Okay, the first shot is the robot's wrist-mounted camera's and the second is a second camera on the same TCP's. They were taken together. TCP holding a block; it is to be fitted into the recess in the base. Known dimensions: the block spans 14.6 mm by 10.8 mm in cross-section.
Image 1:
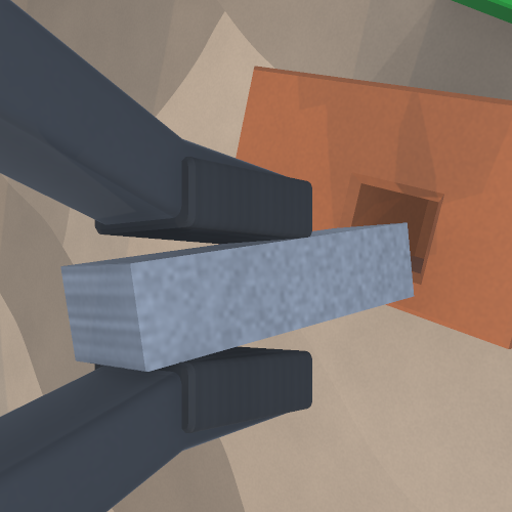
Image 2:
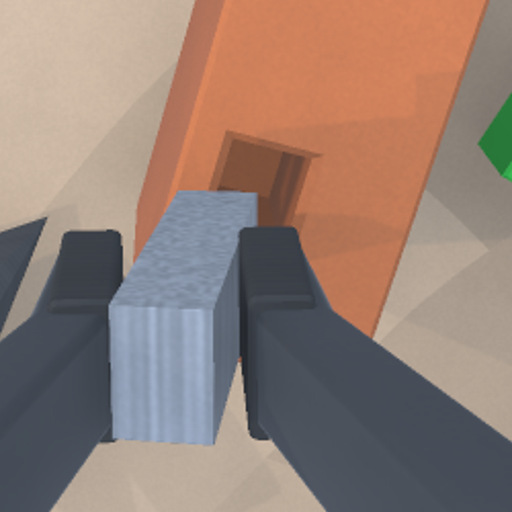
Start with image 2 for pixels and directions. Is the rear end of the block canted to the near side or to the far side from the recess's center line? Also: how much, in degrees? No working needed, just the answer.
7° to the near side

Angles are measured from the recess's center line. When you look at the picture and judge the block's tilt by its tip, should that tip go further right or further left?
The tip should go further left.

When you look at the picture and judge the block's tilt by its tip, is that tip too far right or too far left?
The tip is too far right.

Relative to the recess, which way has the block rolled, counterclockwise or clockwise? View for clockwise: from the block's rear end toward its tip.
counterclockwise

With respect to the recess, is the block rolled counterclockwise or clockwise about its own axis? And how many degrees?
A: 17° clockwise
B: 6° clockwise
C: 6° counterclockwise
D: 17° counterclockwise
D

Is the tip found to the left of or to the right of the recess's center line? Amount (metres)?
0.0063 m left

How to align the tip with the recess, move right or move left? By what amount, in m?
0.0063 m right

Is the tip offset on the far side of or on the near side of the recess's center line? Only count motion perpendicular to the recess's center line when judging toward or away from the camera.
far side

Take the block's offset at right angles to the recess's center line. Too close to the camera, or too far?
Too far.
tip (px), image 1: (372, 260)
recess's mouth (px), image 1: (385, 226)
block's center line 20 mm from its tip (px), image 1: (276, 280)
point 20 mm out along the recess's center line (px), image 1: (307, 215)
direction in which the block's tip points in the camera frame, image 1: [0.66, -0.16, 0.73]
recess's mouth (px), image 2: (257, 201)
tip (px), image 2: (217, 242)
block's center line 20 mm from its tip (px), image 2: (196, 292)
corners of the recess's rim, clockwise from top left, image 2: (233, 141), (313, 162), (281, 260), (203, 240)
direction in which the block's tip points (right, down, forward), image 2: [0.17, -0.16, 0.97]
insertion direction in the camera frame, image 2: [0.00, -0.26, 0.97]
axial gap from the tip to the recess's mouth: 0.0078 m
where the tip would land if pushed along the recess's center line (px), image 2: (215, 220)
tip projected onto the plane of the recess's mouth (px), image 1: (399, 262)

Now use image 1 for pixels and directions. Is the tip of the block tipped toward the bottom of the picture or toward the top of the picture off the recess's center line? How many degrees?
10° up
